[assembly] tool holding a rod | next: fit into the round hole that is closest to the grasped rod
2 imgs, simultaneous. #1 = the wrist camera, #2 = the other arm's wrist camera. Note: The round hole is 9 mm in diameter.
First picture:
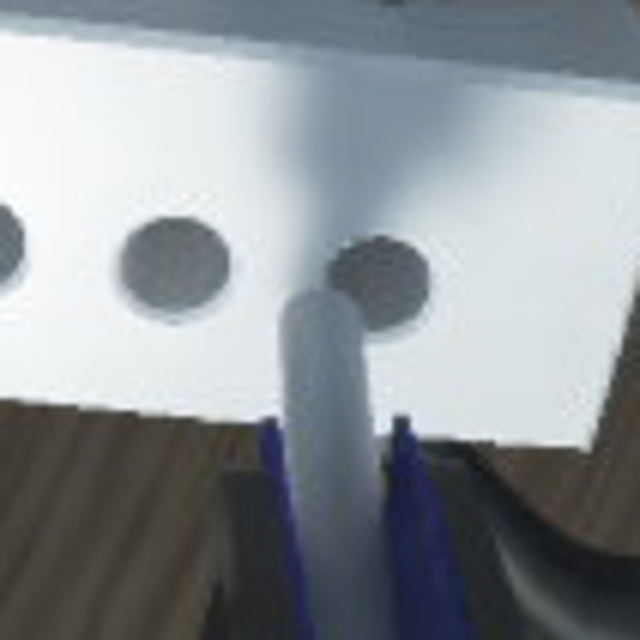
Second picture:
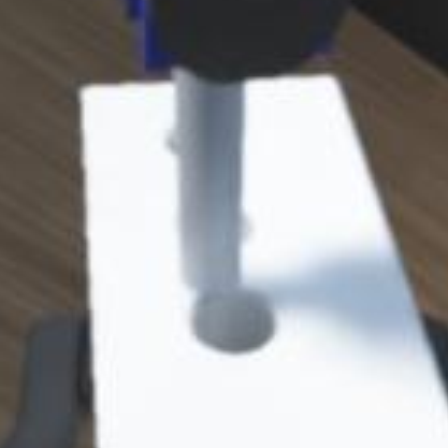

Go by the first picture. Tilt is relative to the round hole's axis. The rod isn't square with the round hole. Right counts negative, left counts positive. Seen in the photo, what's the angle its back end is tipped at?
2°
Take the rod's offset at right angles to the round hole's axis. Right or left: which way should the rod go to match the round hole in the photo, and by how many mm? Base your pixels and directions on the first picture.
Right, 5.2 mm
